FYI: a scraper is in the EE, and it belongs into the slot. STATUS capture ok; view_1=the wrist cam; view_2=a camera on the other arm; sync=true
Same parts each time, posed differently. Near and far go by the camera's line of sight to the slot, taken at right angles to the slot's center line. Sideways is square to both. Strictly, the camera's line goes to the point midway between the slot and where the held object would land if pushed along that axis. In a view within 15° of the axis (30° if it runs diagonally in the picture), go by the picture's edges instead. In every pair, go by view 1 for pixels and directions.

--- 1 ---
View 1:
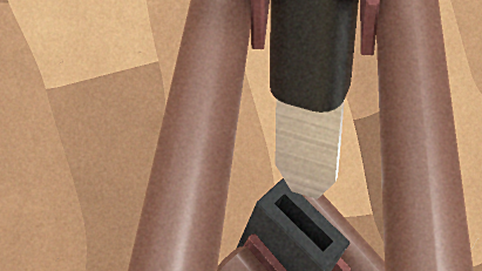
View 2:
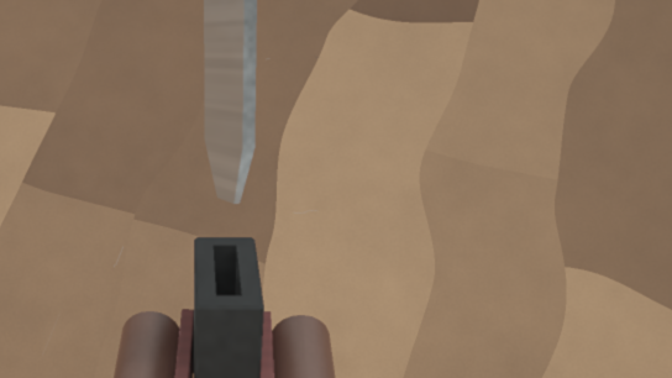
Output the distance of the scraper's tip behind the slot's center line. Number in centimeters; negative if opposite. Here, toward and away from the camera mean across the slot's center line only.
0.09
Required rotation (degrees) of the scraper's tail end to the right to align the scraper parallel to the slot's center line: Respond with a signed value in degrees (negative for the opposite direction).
15
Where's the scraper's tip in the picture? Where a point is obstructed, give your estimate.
(305, 193)

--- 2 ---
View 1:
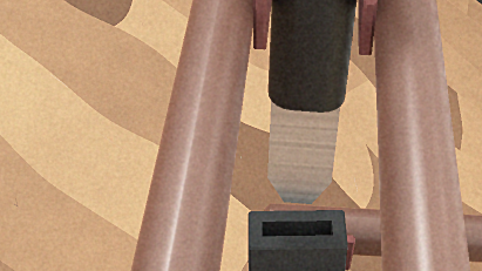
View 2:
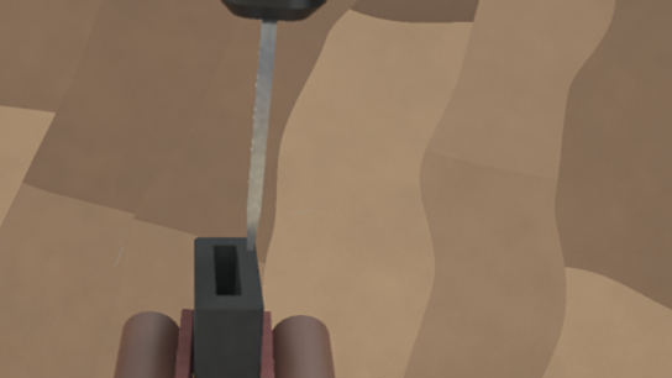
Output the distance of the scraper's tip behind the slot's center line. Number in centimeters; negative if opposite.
0.34
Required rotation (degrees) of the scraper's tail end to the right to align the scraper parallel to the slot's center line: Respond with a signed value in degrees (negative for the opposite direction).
-1
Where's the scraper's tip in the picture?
(297, 201)

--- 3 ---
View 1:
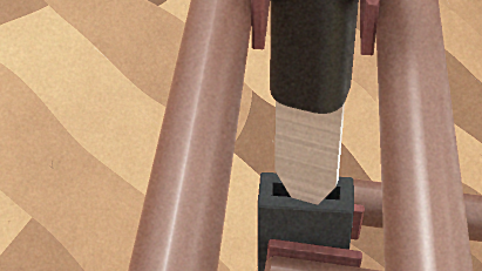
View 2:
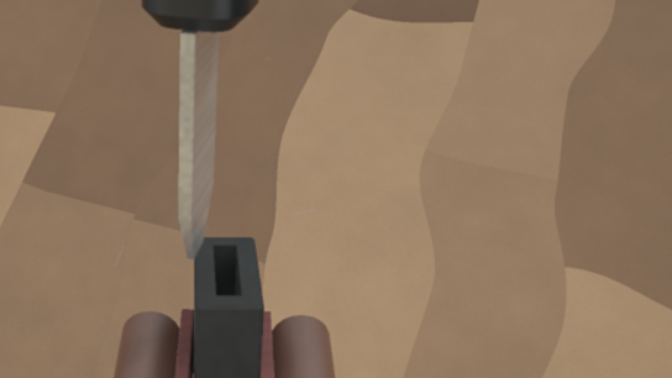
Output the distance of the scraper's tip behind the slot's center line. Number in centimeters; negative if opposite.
-0.46
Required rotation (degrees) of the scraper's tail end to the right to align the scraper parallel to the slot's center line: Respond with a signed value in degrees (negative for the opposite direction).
0
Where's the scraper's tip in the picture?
(305, 199)

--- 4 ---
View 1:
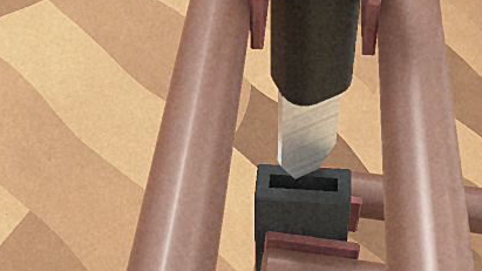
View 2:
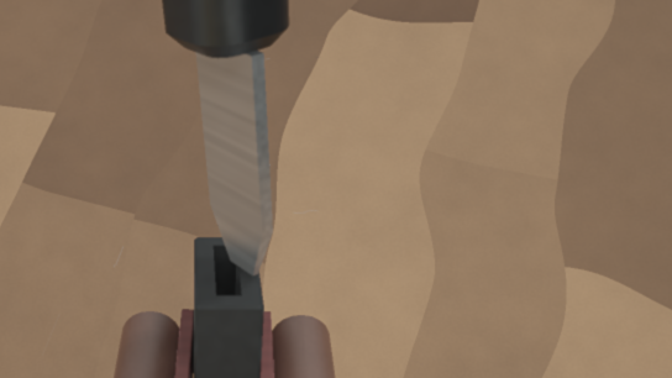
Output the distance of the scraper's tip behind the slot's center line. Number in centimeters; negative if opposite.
0.25
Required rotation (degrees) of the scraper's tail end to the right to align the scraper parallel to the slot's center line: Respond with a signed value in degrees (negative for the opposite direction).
0
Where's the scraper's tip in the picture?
(305, 172)

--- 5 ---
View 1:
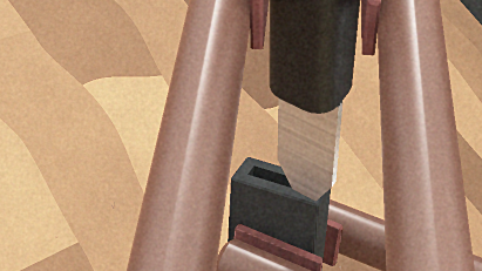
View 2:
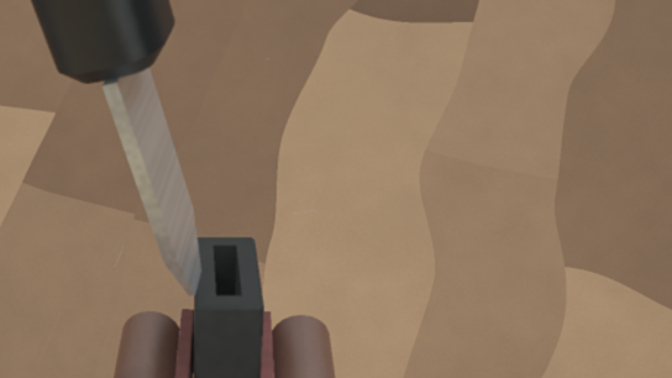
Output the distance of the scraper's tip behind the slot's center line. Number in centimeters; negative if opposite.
-0.67
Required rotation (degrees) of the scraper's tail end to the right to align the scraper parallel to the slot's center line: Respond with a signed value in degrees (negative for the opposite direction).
2
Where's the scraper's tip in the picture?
(305, 193)

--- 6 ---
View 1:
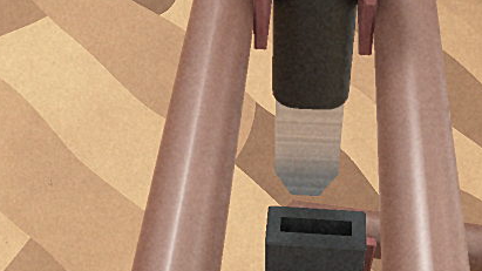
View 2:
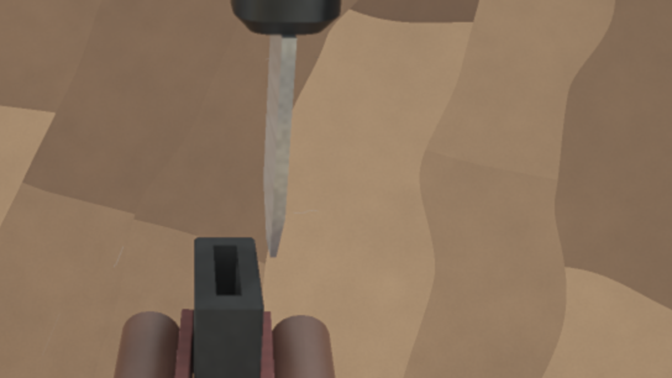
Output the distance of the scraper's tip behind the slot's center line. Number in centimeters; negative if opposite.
0.66
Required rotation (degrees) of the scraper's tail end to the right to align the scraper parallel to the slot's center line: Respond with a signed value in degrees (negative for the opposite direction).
0
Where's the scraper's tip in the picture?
(305, 193)
